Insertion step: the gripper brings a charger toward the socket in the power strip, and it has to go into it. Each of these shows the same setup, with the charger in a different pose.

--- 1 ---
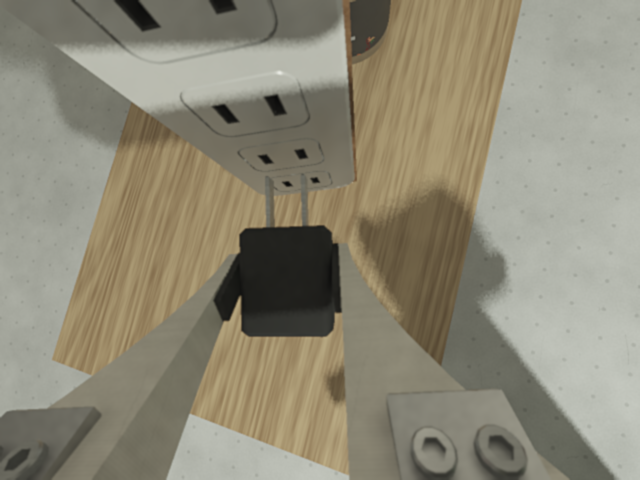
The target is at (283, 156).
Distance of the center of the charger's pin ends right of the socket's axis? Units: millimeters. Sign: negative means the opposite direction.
+0.5
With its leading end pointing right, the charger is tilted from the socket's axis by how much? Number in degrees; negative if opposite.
+3
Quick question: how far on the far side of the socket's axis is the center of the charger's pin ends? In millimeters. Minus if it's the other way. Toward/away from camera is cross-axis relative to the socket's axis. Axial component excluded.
+4.5
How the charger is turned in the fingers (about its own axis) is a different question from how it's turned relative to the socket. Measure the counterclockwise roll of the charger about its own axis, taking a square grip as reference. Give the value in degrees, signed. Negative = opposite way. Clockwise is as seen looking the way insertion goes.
0
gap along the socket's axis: 5.6 mm

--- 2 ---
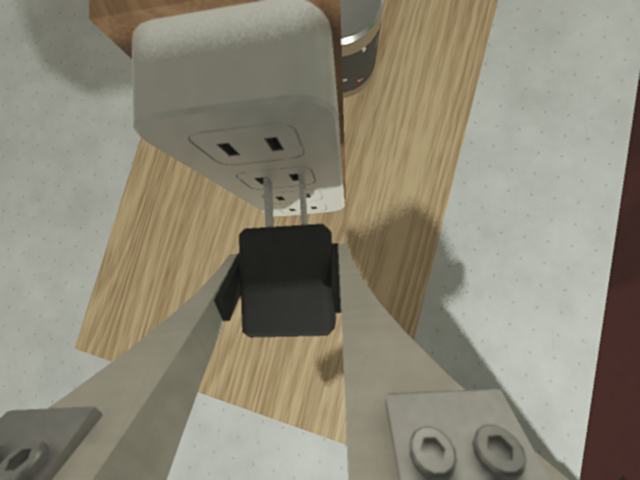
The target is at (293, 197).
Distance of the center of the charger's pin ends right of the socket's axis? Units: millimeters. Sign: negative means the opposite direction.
-3.0
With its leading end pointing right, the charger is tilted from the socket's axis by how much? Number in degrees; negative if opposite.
+1
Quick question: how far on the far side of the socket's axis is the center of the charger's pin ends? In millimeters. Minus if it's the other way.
-30.8
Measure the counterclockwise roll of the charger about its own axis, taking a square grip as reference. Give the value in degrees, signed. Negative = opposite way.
0
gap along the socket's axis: 0.4 mm

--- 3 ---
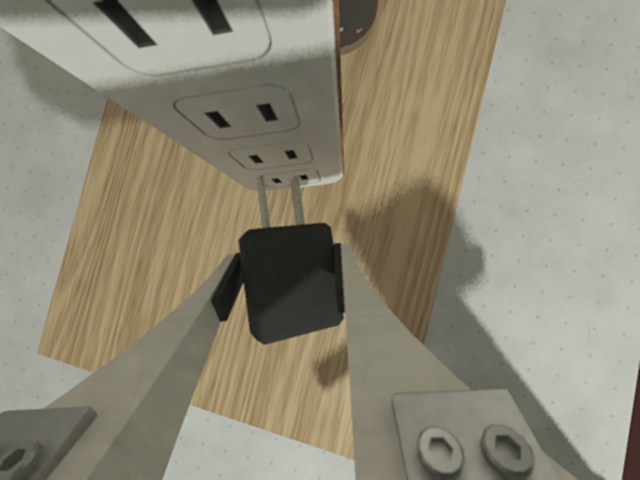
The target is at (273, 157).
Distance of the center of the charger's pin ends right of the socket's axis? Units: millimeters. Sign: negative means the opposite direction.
+0.7
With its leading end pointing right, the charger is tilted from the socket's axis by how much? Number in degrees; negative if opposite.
-3
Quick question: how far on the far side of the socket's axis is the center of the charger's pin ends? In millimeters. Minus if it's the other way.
+3.1
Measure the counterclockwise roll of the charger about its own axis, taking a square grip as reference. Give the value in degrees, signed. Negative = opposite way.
-29
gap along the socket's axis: 6.7 mm

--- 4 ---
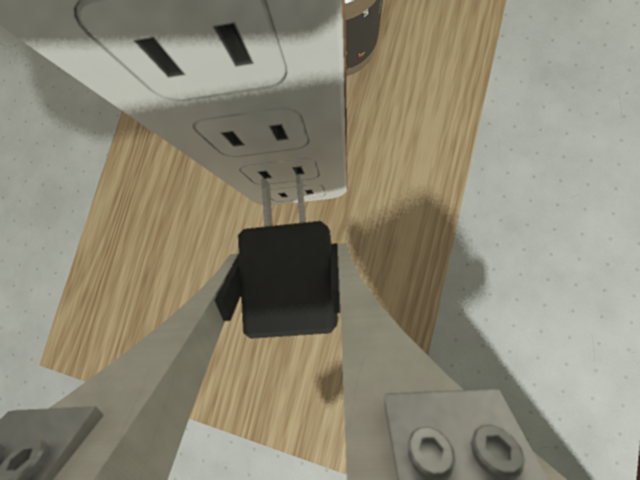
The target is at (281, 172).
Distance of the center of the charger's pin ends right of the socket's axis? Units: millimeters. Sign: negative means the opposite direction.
0.0
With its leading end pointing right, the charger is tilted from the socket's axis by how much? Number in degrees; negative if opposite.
0
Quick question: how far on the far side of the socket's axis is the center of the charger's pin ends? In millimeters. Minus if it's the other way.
0.0
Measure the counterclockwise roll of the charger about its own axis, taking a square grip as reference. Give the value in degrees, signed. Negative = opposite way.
0
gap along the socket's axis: 2.2 mm

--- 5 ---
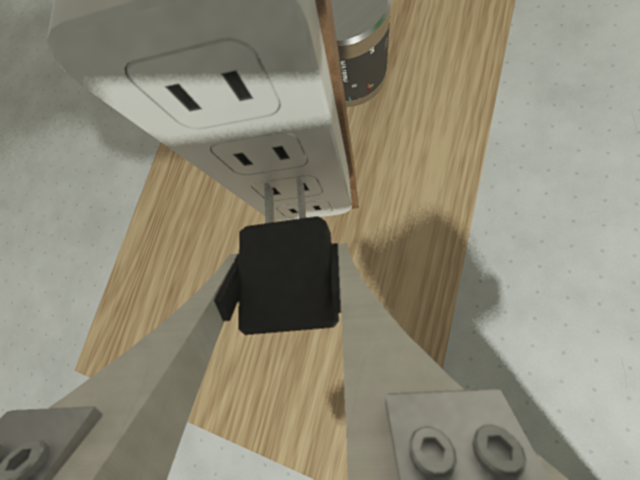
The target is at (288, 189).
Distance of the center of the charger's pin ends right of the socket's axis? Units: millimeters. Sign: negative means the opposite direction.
-1.7
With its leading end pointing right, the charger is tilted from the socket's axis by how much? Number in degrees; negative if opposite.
0
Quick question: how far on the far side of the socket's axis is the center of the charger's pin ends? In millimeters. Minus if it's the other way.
-7.3
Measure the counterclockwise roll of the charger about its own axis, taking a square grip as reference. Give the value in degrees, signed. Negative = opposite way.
+3
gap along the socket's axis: 0.6 mm

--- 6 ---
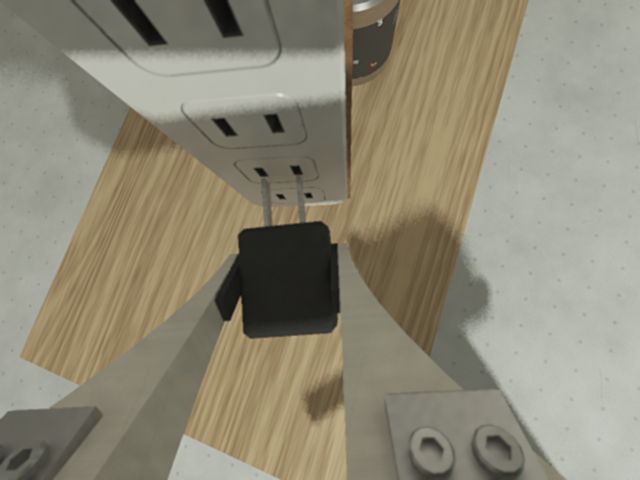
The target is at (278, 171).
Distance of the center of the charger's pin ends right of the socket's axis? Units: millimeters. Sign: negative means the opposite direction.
+1.2
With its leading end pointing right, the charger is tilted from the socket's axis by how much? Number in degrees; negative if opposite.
-4
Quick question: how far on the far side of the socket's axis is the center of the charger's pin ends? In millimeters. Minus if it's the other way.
+5.0
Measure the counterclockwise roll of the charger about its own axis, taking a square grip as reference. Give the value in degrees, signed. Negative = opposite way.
-1
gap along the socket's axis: 0.7 mm

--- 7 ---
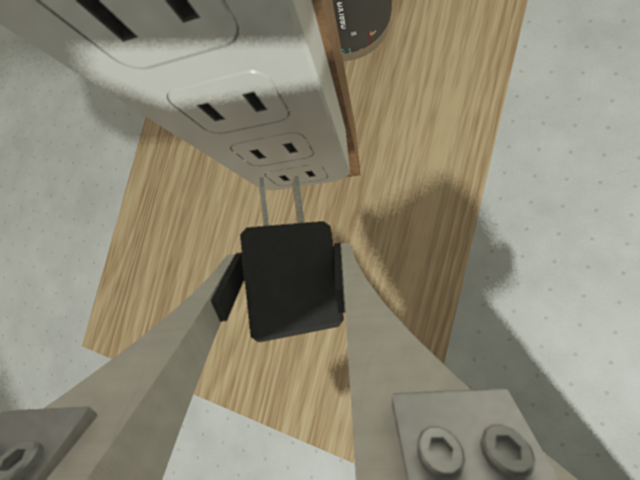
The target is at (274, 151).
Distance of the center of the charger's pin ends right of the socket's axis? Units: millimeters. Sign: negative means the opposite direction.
+0.8
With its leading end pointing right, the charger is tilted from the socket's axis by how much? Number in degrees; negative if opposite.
-3
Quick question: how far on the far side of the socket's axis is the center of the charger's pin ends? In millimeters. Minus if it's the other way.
+2.5
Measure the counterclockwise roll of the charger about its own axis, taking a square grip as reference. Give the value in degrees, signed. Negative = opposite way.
-21
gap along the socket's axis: 9.8 mm

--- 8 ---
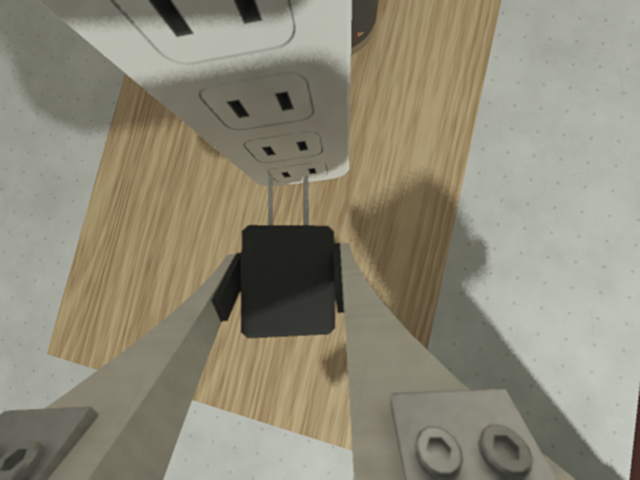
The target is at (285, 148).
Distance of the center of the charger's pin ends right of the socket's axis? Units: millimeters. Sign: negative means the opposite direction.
-0.1
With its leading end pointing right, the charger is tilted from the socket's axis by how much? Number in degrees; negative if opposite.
+6
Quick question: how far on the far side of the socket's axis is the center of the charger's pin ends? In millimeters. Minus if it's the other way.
-0.5
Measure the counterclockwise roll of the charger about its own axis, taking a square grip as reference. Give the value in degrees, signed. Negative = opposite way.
-14
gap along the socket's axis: 11.2 mm
